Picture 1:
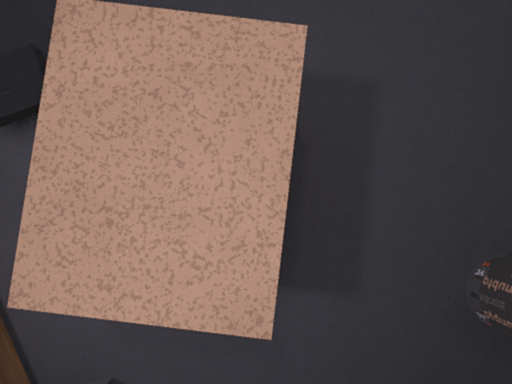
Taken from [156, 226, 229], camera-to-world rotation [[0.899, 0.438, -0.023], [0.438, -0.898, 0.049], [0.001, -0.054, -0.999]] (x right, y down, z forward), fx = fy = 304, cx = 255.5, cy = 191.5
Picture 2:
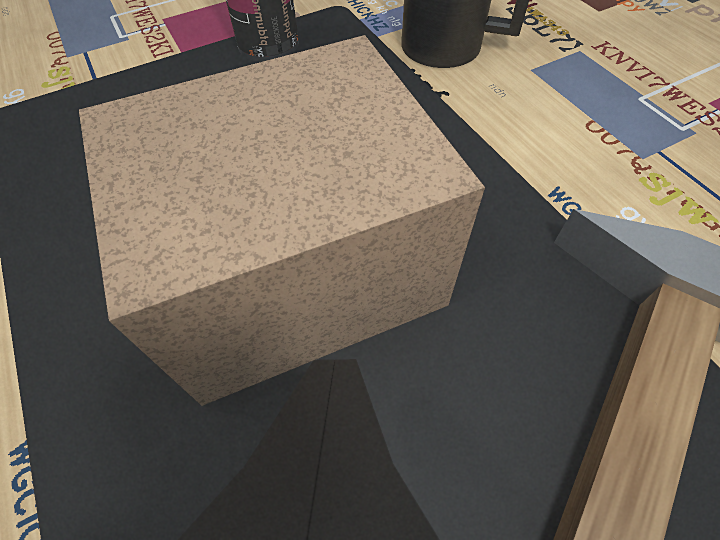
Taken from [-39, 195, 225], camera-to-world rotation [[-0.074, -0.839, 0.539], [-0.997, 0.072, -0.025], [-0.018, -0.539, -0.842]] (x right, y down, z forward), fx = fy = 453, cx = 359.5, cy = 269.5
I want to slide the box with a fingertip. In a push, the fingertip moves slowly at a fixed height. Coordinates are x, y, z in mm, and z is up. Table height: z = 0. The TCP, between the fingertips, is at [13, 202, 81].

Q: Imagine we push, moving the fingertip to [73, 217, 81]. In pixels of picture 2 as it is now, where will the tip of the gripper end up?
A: [293, 235]

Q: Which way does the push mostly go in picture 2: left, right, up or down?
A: up

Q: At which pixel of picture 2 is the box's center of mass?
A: [284, 218]

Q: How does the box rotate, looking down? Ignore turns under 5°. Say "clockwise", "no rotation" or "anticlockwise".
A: no rotation
